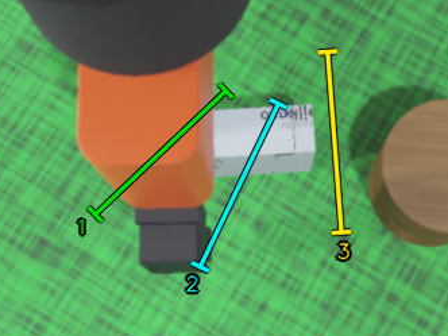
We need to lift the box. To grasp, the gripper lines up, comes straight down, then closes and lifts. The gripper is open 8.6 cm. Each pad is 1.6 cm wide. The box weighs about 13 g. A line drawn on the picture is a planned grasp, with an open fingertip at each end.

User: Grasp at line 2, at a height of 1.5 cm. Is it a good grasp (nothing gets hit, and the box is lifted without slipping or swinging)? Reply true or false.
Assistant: true
